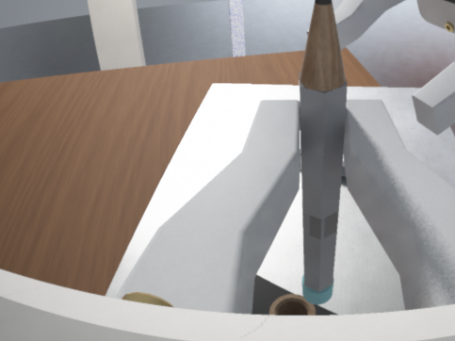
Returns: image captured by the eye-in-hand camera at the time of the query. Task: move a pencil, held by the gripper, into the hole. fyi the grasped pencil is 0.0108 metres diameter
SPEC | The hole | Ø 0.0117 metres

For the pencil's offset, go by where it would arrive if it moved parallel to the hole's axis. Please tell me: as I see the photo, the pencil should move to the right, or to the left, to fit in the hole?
To the left

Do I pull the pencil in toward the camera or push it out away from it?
Pull it in toward the camera, 1.4 mm.

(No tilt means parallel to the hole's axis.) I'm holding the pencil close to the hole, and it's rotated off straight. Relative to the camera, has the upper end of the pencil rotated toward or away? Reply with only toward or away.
toward
